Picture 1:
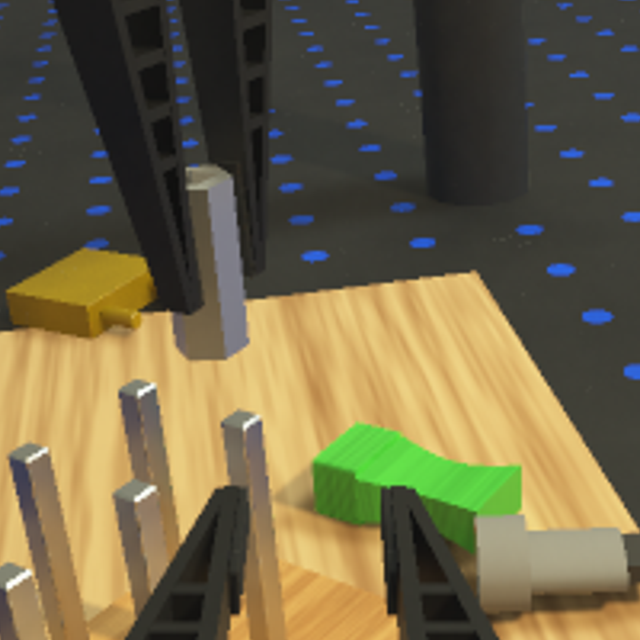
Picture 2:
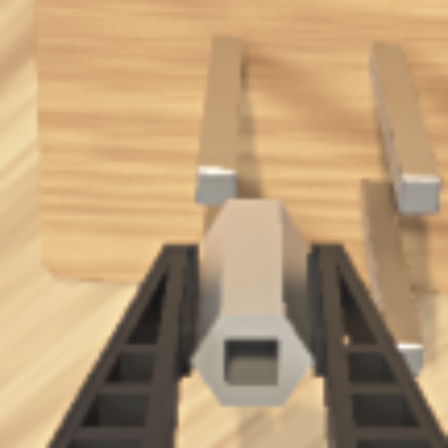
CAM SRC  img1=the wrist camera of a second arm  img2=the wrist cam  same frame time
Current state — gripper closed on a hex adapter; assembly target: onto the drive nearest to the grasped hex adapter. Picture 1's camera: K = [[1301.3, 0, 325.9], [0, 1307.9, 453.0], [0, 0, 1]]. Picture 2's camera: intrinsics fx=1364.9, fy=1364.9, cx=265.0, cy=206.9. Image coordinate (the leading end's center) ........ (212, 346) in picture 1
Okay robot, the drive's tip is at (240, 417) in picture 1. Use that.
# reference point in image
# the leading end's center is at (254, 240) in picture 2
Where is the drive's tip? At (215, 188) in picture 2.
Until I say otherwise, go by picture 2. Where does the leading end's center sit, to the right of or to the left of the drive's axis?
right
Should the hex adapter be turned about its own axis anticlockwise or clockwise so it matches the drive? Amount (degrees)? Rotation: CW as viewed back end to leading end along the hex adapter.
clockwise, 2 degrees
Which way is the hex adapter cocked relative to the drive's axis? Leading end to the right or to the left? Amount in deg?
0 degrees
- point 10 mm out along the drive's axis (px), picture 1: (235, 374)
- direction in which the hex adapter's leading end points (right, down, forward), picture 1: [0.06, 0.86, 0.51]
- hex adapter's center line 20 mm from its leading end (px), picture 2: (253, 304)
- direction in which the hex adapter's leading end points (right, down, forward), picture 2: [0.00, -0.40, 0.92]
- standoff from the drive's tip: 19 mm
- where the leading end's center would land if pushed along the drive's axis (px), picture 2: (255, 187)
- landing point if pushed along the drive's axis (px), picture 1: (223, 430)
